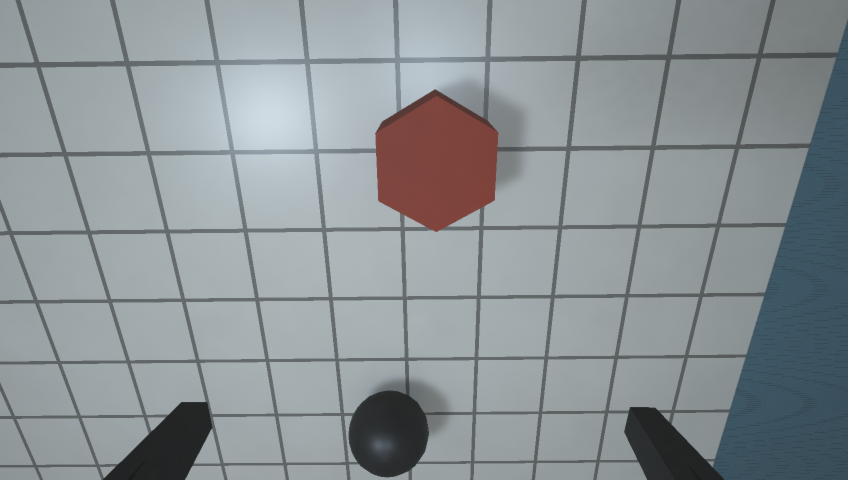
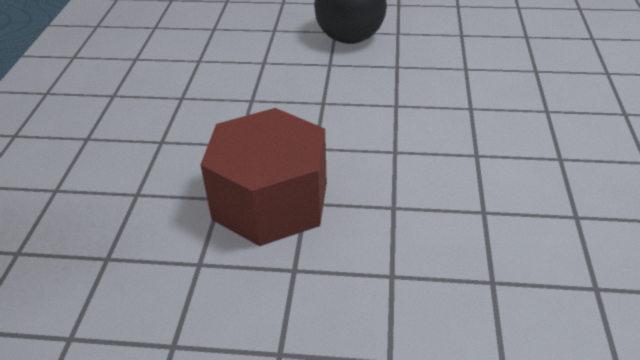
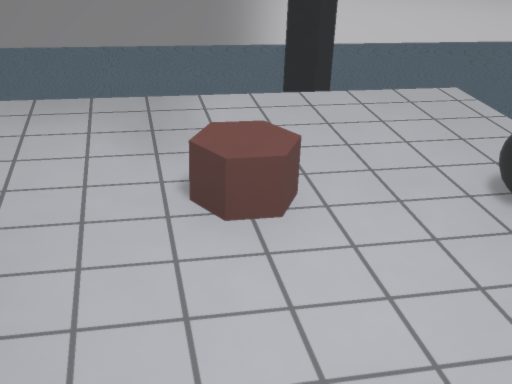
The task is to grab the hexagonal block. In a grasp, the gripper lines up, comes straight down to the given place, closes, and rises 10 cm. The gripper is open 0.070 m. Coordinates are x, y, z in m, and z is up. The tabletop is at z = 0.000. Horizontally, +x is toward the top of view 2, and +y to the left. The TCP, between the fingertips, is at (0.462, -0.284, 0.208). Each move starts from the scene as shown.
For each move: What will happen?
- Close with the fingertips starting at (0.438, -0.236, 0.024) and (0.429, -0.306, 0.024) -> It slips out as the fingers close.
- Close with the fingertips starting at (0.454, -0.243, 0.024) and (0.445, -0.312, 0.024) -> It's held firmly, and lifts cleanly.
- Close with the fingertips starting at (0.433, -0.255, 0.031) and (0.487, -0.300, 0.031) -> It's held firmly, and lifts cleanly.
